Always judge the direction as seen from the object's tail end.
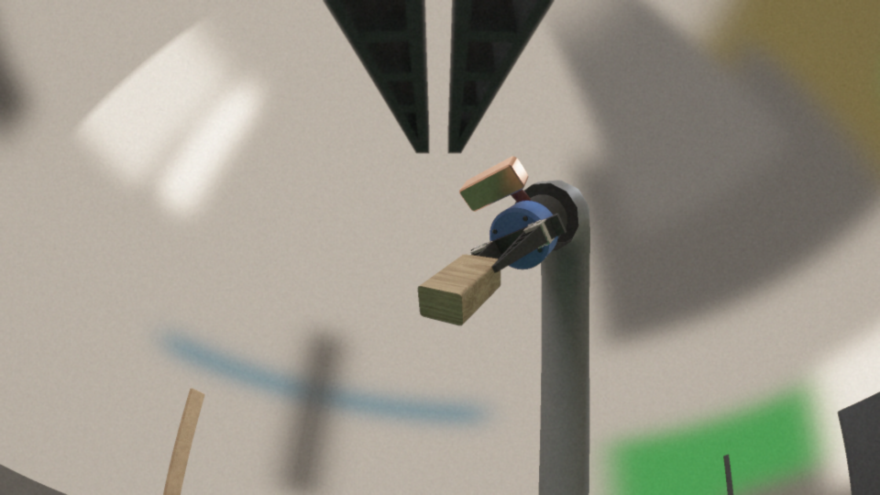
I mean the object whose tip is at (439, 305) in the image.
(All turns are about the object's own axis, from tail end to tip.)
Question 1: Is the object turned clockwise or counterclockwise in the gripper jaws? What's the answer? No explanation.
counterclockwise
